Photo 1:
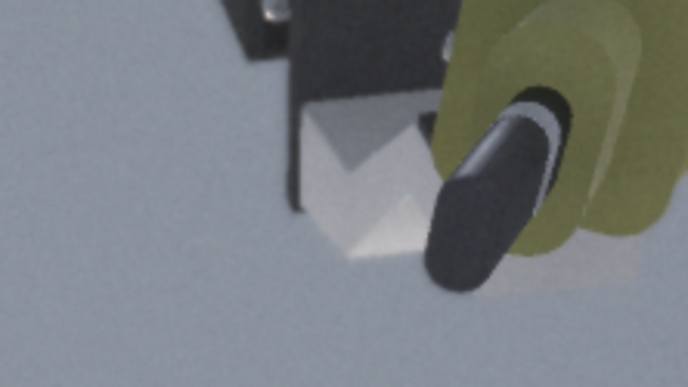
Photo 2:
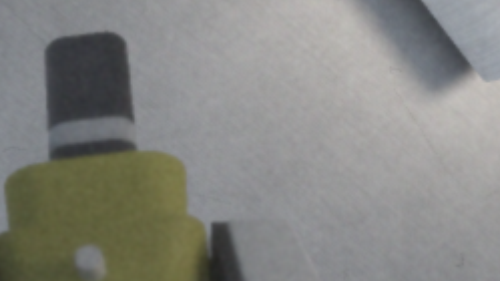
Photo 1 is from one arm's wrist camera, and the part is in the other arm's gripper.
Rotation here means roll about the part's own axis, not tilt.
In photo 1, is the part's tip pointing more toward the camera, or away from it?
toward
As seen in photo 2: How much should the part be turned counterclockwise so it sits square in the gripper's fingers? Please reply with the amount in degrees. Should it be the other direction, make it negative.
-8
